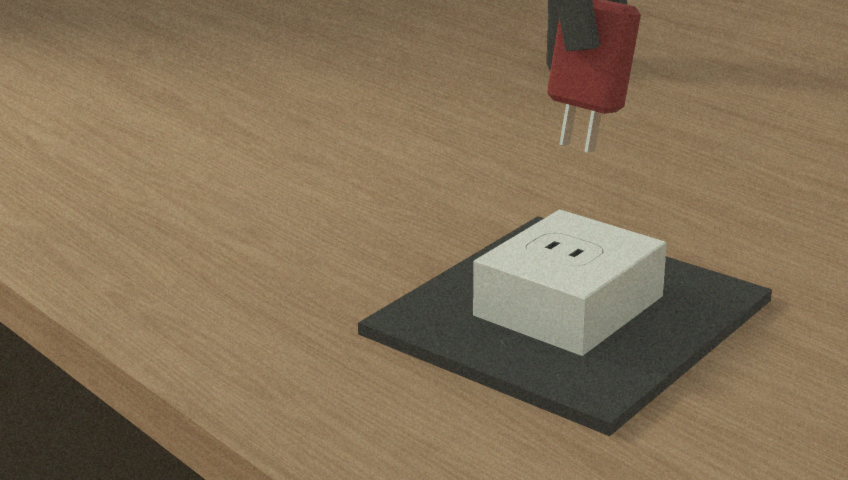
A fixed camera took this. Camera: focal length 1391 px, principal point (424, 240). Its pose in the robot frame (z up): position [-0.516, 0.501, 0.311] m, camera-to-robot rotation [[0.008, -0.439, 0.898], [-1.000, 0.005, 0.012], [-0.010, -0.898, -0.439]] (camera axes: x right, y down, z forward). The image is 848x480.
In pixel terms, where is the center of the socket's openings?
(564, 249)
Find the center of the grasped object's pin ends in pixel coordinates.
(576, 148)
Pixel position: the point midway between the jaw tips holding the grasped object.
(599, 41)
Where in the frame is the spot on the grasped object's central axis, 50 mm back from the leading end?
(596, 32)
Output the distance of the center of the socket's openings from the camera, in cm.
62.4 cm
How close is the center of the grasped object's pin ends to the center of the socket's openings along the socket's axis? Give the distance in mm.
49 mm
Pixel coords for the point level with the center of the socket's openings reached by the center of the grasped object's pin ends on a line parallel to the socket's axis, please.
(572, 251)
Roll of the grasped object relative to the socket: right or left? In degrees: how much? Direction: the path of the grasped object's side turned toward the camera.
0 deg
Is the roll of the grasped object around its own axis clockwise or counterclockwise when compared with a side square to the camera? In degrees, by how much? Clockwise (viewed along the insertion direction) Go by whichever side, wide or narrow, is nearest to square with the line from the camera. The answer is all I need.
clockwise, 30 deg
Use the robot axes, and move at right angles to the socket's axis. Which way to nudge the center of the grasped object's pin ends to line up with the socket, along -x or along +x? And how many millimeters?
+x, 3 mm
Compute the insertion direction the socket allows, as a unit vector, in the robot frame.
[0.00, 0.00, -1.00]
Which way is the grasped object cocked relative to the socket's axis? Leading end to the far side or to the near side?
near side
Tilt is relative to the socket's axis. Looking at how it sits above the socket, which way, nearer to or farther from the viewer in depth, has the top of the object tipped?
Away from the viewer
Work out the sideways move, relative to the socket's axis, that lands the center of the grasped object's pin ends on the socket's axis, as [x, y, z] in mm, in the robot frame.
[2.7, 3.5, 0.0]
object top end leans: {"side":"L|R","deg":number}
{"side":"R","deg":7}
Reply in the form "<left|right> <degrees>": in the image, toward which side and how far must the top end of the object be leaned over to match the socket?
left 7
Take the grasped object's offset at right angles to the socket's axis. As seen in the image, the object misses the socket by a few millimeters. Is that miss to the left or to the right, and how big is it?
To the right, 4 mm
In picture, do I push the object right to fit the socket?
No
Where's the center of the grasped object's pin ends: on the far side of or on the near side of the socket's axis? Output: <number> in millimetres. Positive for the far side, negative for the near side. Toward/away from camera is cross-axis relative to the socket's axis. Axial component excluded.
-2
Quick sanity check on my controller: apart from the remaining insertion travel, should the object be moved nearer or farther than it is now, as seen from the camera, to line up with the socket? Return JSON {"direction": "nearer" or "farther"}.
{"direction": "farther"}
